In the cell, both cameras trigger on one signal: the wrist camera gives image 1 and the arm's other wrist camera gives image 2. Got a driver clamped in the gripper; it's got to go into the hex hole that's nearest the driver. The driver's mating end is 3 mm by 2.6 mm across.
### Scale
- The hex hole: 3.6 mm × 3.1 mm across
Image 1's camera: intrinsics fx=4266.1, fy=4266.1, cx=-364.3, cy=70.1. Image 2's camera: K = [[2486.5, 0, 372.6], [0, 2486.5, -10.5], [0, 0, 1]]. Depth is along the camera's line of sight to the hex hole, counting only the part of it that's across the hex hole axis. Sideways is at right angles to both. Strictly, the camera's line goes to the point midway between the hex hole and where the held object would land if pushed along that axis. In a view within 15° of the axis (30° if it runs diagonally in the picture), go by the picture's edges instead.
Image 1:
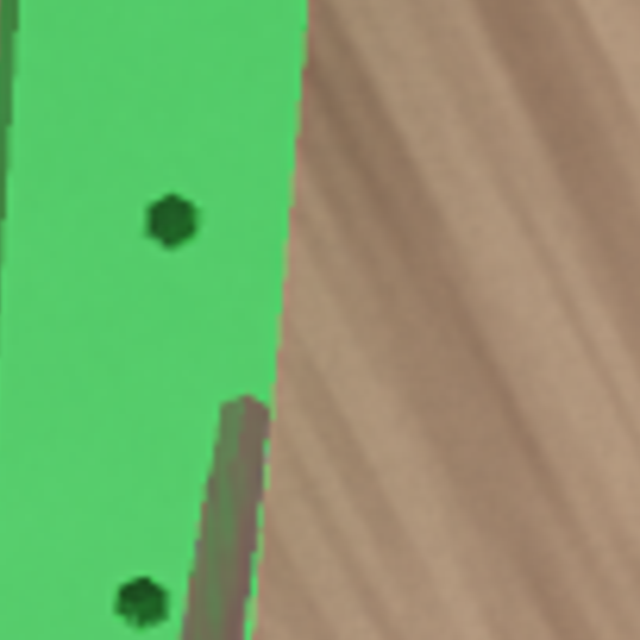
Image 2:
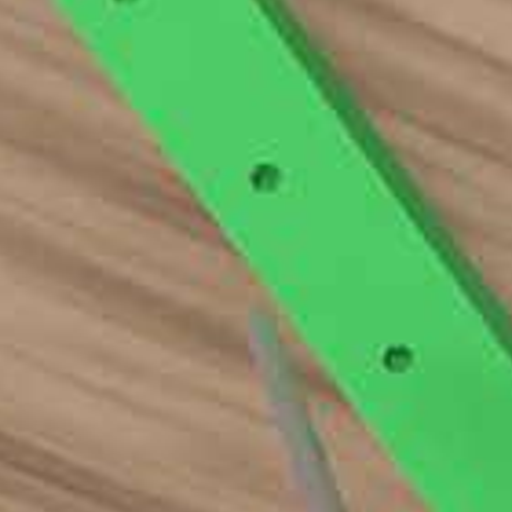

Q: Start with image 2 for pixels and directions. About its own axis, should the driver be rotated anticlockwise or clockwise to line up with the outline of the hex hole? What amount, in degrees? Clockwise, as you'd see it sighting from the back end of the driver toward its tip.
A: Hard to tell from this view: somewhere between 21.0° clockwise and 10.0° anticlockwise. I'd look again from closer, or from another side.
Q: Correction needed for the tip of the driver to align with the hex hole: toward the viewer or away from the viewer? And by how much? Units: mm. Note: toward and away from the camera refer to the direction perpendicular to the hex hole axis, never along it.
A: 0.5 mm toward
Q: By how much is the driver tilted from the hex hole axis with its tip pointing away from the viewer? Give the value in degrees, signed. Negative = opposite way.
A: 6.8
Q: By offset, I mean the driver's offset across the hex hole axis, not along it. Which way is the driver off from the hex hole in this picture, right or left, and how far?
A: Right, 0.6 mm
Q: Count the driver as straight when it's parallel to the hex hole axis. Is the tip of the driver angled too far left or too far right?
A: Too far left
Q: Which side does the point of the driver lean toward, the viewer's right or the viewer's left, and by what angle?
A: The viewer's left, 8.6°
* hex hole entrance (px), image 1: (172, 221)
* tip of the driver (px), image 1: (245, 417)
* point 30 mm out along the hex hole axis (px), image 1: (237, 404)
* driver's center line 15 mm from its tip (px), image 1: (229, 524)
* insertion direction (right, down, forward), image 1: [0.00, -0.30, 0.95]
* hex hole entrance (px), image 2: (266, 179)
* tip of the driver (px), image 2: (257, 319)
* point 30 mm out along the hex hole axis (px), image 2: (253, 297)
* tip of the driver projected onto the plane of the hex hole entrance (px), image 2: (271, 184)
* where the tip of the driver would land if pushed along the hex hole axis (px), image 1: (171, 209)
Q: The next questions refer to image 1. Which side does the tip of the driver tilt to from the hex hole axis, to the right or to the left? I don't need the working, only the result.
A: right
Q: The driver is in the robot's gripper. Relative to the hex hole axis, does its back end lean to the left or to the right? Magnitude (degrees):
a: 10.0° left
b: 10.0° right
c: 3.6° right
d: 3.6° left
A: a
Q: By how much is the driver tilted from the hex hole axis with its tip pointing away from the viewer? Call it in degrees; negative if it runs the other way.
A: 4.5
